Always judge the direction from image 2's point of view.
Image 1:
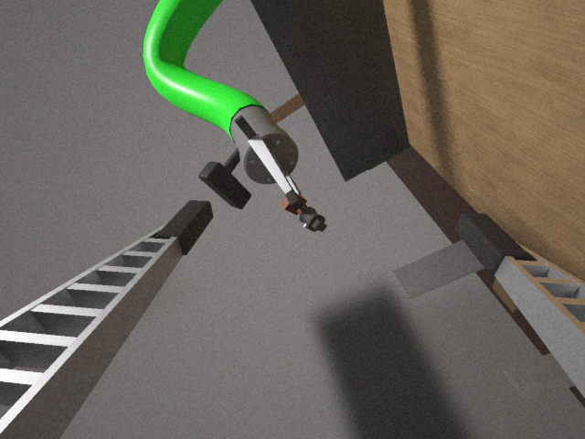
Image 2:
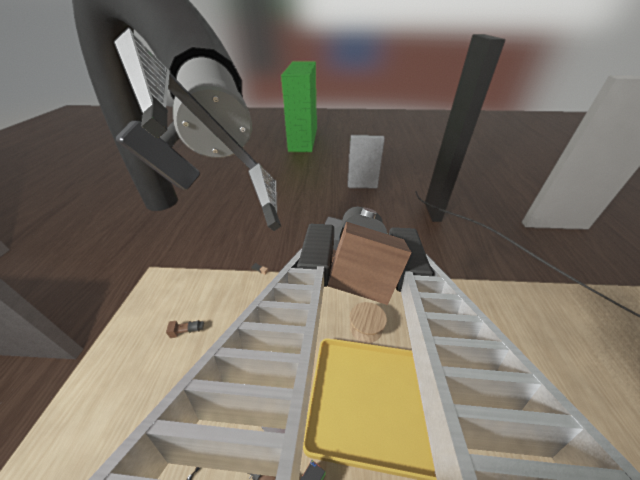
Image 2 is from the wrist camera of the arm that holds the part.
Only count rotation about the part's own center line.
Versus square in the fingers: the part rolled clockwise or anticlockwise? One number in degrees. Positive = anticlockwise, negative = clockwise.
-15
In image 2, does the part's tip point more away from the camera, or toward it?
away
